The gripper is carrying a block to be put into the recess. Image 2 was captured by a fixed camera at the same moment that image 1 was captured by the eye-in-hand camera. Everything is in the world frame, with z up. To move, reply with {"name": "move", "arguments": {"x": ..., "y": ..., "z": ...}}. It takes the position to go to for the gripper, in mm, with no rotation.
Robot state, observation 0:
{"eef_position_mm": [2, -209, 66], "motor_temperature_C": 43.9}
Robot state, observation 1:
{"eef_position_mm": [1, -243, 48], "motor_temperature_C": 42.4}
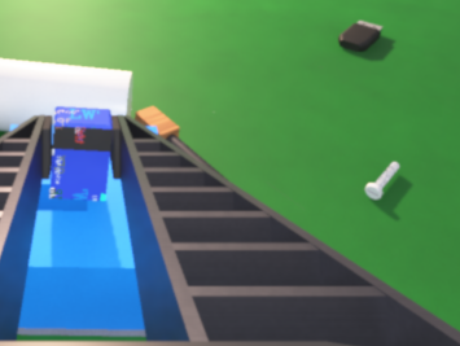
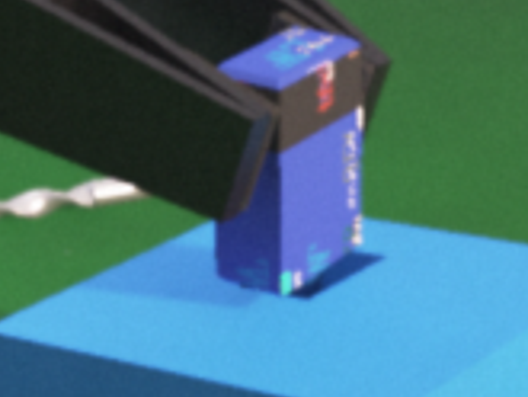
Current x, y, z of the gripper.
[1, -243, 48]
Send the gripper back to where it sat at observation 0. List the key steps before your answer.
Now at [1, -243, 48]
Move by [1, 34, 18]
x: 1 + 1 = 2
y: -243 + 34 = -209
z: 48 + 18 = 66
=> {"name": "move", "arguments": {"x": 2, "y": -209, "z": 66}}
